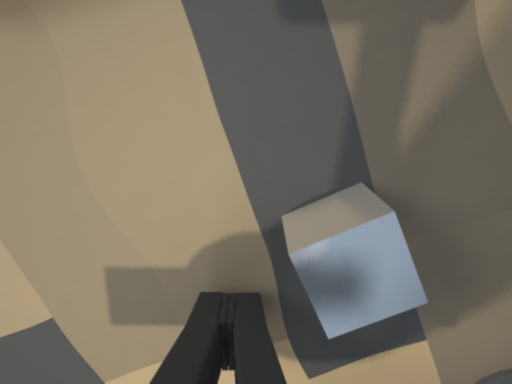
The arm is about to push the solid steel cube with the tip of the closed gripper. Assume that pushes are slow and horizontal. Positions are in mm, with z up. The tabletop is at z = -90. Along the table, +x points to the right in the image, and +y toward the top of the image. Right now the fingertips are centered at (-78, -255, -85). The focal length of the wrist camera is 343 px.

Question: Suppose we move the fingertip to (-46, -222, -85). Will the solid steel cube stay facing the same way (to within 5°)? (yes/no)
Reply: no
